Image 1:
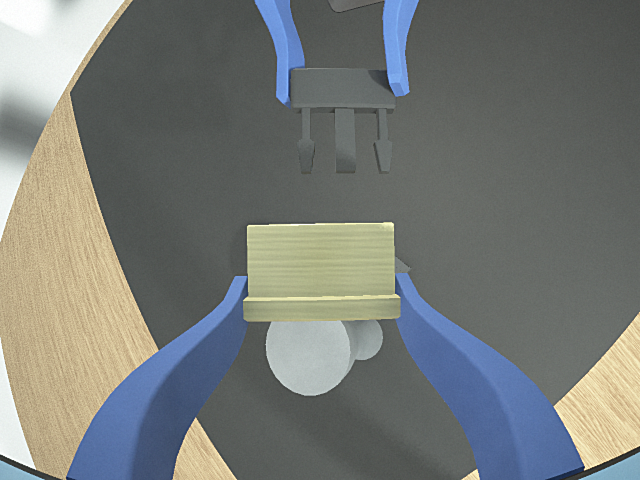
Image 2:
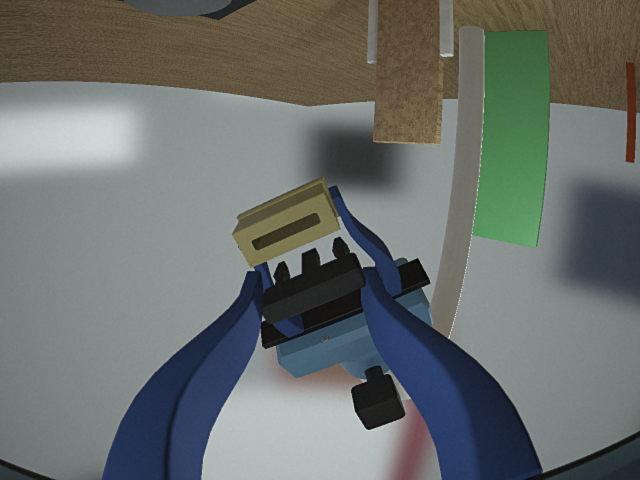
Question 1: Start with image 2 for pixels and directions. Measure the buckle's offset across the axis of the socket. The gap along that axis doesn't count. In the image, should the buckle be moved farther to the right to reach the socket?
No
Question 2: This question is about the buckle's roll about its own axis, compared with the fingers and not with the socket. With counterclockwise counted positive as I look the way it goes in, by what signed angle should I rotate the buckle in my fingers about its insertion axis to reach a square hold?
-23°
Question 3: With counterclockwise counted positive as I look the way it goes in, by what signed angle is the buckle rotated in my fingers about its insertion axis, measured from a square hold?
23°
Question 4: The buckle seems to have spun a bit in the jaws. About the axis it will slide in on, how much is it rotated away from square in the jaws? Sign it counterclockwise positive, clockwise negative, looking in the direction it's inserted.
23°
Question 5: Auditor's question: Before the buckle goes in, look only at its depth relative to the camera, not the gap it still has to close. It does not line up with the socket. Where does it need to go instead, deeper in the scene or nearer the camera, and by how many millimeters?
Nearer the camera, 3.2 mm
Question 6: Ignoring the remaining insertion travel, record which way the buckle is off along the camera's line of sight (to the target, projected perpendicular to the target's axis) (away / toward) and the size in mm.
Away, 3.2 mm
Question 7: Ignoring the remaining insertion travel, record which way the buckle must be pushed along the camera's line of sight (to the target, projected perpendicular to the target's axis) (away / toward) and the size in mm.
Toward, 3.2 mm
